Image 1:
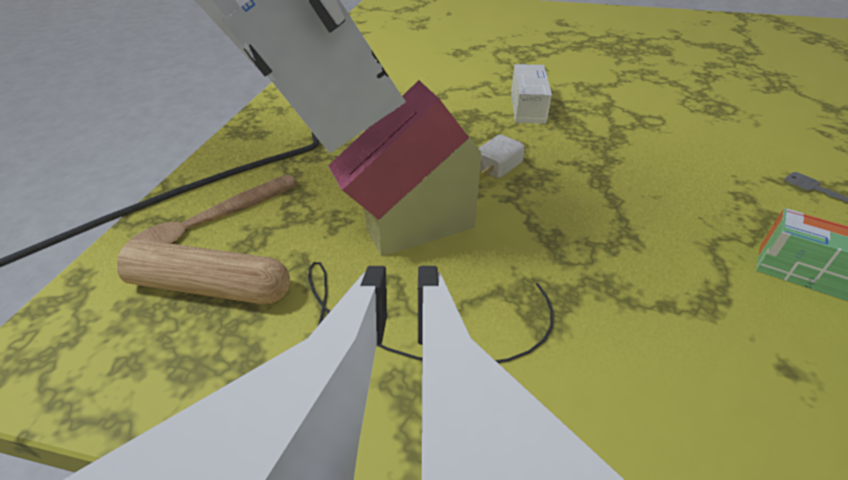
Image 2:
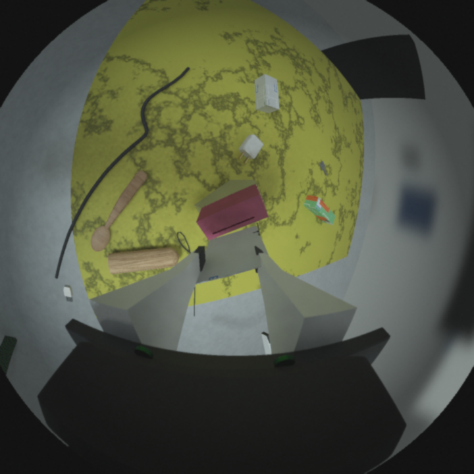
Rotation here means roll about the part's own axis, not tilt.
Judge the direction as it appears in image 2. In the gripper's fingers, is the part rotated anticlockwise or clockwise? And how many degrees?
18° anticlockwise
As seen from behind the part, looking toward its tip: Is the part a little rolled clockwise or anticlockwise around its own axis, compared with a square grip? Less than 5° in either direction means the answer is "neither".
Anticlockwise
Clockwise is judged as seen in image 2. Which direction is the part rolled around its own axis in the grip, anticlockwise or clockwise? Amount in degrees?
18° anticlockwise
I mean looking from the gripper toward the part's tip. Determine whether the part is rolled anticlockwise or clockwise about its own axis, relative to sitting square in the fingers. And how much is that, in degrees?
18° anticlockwise
